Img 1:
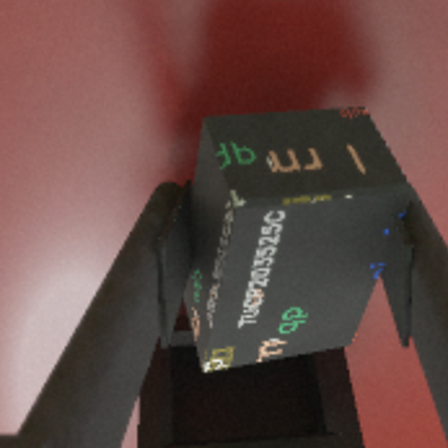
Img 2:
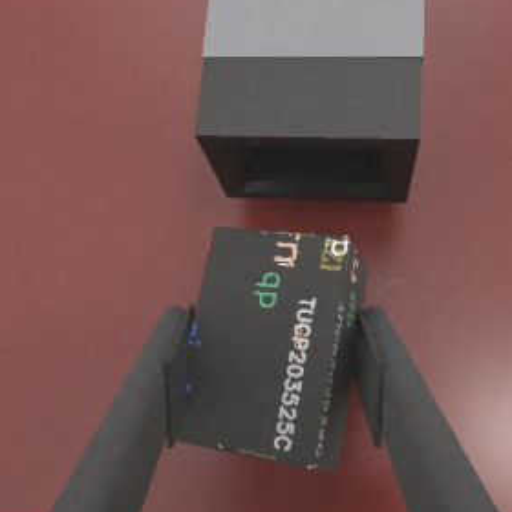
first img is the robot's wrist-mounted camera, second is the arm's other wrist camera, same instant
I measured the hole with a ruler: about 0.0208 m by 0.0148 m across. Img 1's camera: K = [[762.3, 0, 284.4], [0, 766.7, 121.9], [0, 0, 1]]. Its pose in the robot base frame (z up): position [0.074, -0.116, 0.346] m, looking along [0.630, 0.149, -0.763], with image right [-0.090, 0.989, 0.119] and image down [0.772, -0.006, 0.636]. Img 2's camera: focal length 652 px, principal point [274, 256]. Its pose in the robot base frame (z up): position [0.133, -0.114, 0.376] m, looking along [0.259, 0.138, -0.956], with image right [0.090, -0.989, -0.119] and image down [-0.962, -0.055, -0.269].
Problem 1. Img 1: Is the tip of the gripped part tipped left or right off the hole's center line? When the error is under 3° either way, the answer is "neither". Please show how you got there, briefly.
Tip at [263, 315]
30 mm back along its center line: [307, 151]
If it were straight, that would be at [278, 147]
The difference has a component of 28.9 px right
At about 9.07 px/mm, that's 28.9 / 9.07 = 3.2 mm
Its back end leans asin(3.2 / 30) = 6° that way, so its tip points left
Final answer: left

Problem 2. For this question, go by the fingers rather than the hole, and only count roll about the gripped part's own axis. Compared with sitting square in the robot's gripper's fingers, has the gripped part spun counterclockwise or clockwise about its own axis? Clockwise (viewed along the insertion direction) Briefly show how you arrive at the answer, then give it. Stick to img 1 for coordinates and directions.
Across its tip, its midline runs from [194, 326] to [327, 304]
Square in the fingers, that would run from [193, 307] to [331, 322]
So it's rolled about 18° counterclockwise
Final answer: counterclockwise

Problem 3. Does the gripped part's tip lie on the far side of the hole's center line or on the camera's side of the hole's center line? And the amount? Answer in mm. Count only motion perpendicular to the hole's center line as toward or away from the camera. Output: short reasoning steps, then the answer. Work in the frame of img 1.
Img 1: tip at [263, 315], hole at [246, 381]
Img 2: tip at [294, 246], hole at [310, 172]
Let g be the gap along the axis, d the offset away from img 1's camera, and s the offset to the right in img 1
s ≈ 1.5 mm
In img 1 it looks 8.5 mm out along the axis: 0.53 g + 0.85 d - 0.01 s = 8.5
In img 2 it looks 11.0 mm out along the axis: 0.92 g + 0.38 d - 0.03 s = 11.0
Solving: g = 10.6 mm, d = 3.4 mm
Final answer: far side, 3.4 mm

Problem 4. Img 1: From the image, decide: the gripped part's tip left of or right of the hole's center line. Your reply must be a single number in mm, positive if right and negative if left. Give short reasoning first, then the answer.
Tip at [263, 315], hole at [246, 381]
Gap along the axis ≈ 10.5 mm
Pushed straight in, it lands at [258, 360]
Its miss has a component of 10.6 px right
Scale that way ≈ 7.04 px/mm
Offset = 10.6 / 7.04 = 1.5 mm
Final answer: 1.5

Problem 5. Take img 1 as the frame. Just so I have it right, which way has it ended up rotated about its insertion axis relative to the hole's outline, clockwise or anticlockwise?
Anticlockwise

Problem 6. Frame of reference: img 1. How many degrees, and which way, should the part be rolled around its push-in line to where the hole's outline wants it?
11° clockwise.

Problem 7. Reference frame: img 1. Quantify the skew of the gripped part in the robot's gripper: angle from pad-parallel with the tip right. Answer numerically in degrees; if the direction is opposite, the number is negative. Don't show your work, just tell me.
-10

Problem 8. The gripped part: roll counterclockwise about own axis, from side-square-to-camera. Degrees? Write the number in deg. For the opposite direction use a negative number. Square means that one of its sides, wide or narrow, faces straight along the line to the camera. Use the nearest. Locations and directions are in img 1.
29
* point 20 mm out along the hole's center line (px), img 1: [253, 290]
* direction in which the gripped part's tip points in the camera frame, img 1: [-0.18, 0.76, 0.63]
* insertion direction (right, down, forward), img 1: [-0.08, 0.77, 0.63]
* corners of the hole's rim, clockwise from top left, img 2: [232, 149], [383, 153], [379, 192], [249, 188]
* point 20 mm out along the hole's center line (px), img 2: [301, 305]
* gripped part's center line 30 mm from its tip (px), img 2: [256, 453]
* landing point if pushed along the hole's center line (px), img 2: [298, 180]
